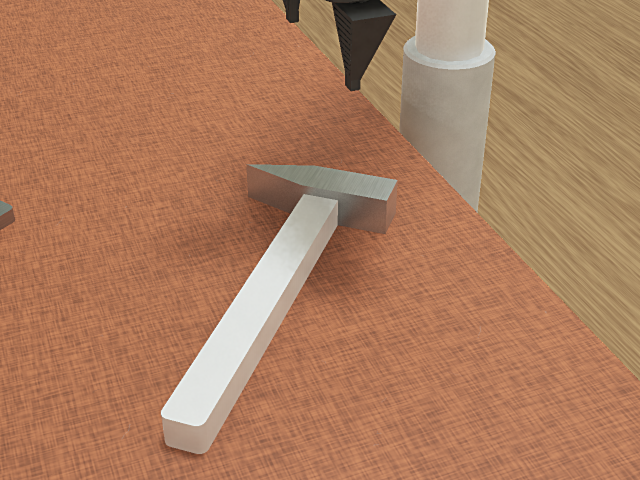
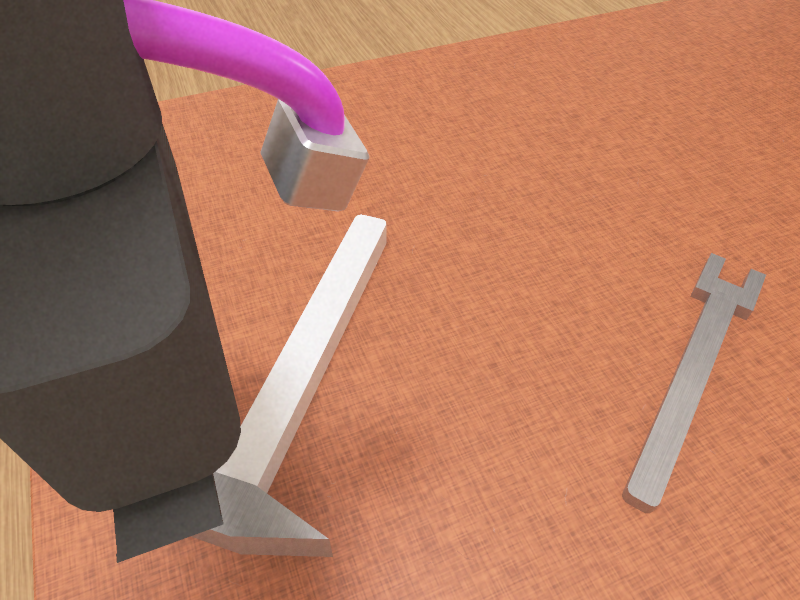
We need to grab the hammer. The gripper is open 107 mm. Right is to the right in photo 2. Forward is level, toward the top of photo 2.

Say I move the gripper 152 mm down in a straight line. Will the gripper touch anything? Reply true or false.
true
